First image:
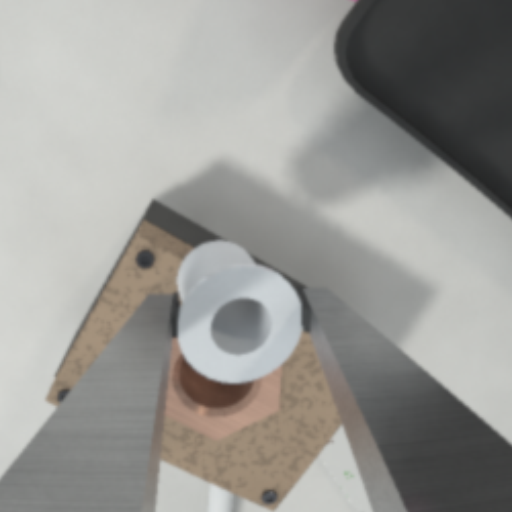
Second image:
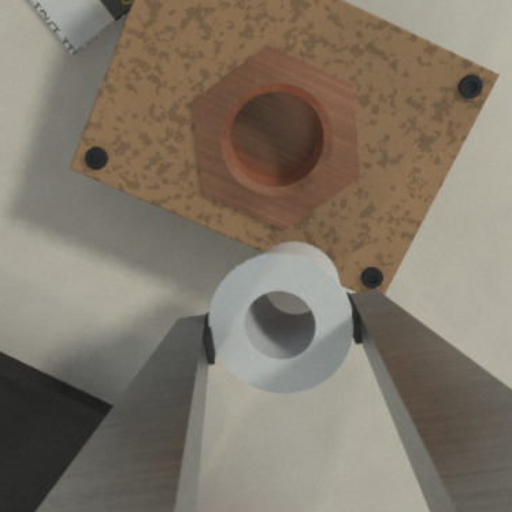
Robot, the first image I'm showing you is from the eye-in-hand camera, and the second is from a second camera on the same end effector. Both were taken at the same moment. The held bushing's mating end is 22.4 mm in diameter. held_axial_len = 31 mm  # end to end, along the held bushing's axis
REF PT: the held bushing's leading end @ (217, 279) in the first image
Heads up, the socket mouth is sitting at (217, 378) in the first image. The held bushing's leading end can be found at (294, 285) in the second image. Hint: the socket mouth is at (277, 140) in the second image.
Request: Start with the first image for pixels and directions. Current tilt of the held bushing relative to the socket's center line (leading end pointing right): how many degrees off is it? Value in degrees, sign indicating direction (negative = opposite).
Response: -9
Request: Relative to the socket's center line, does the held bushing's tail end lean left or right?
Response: right
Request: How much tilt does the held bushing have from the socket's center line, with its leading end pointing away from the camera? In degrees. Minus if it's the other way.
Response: -4
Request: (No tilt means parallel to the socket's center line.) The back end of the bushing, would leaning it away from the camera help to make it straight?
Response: No
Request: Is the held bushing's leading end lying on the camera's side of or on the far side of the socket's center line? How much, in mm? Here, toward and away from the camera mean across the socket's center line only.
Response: camera's side, 35 mm
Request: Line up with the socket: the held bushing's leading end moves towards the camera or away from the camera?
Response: away
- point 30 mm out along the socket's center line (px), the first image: (219, 428)
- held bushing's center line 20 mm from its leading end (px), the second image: (285, 309)
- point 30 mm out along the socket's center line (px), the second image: (284, 157)
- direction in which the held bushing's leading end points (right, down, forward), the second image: [0.17, -0.22, 0.96]
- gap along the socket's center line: 9 mm
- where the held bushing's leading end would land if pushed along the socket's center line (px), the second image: (291, 275)
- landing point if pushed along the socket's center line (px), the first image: (216, 270)
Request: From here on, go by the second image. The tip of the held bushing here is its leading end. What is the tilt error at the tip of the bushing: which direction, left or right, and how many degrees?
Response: Right, 10°
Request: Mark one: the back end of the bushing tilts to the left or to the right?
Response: left
